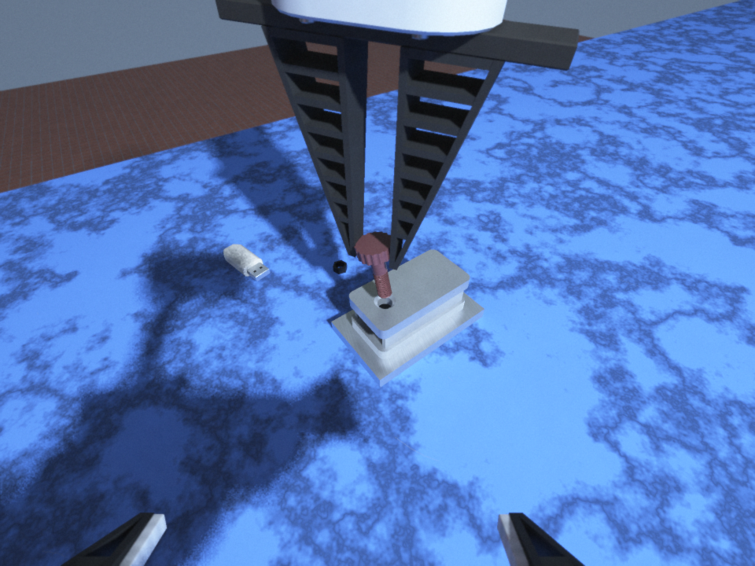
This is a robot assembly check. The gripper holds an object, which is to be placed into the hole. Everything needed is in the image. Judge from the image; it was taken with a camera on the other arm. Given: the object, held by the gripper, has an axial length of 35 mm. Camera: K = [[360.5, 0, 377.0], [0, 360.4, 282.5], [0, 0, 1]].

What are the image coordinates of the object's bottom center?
(384, 293)
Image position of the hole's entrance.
(384, 300)
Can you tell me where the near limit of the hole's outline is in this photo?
(384, 306)
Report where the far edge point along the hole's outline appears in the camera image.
(384, 295)
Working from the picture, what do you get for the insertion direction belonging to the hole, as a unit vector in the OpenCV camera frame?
[0.02, 0.70, 0.72]
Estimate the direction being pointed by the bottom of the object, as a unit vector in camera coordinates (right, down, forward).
[0.17, 0.73, 0.67]
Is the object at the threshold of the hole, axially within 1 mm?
no
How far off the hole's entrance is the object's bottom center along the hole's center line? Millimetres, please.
9 mm
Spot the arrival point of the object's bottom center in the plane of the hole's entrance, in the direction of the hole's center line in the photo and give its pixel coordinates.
(385, 303)
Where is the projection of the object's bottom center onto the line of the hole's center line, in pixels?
(384, 290)
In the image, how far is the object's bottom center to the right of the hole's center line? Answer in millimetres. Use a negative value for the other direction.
0
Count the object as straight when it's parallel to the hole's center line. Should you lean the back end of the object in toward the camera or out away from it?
toward
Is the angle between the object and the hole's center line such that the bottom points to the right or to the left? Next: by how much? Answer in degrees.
9° right
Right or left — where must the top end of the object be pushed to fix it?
It must be pushed to the right.
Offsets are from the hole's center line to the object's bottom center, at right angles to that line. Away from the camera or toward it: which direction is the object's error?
Toward the camera.
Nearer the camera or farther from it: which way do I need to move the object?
Farther from it.
